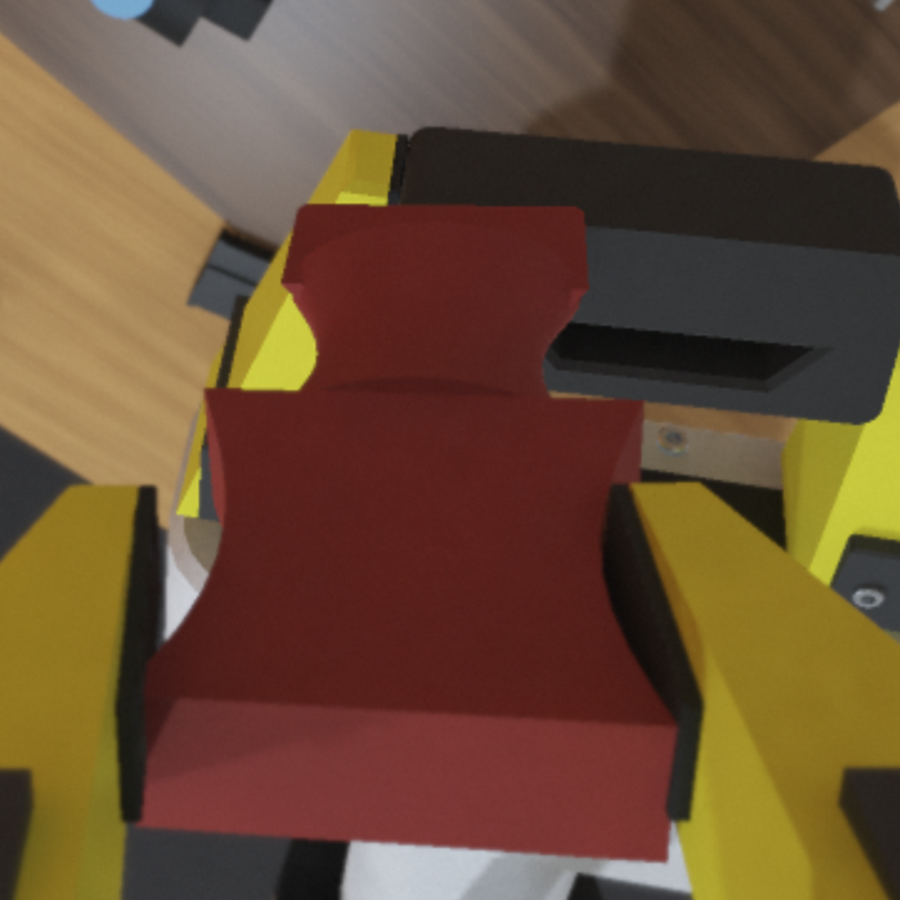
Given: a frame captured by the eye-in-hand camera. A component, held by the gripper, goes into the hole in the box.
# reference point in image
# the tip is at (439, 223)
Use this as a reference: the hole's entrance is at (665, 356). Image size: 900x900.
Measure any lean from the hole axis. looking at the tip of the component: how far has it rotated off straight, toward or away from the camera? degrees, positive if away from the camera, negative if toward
+3.9°
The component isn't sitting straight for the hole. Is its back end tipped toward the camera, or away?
Toward
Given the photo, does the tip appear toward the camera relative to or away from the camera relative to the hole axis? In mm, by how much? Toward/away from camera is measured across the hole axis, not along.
toward, 19 mm
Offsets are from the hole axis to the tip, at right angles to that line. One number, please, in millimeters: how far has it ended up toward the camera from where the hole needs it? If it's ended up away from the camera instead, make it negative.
+19 mm
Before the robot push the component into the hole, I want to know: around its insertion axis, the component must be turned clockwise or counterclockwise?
Clockwise
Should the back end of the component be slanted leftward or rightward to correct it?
It should be slanted leftward.
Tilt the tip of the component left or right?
Right
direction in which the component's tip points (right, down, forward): [0.15, -0.49, 0.86]
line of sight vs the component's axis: 29.5 degrees
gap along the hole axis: 1 mm
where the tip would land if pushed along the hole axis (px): (440, 216)
